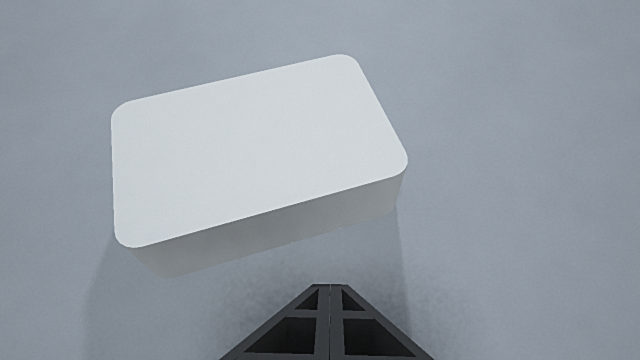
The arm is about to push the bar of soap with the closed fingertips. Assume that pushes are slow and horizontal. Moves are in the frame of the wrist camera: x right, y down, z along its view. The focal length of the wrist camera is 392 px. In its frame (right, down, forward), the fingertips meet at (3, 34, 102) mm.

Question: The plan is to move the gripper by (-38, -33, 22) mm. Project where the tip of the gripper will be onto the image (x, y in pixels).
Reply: (206, 183)

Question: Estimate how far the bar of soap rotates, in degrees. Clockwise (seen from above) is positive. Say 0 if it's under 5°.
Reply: 34
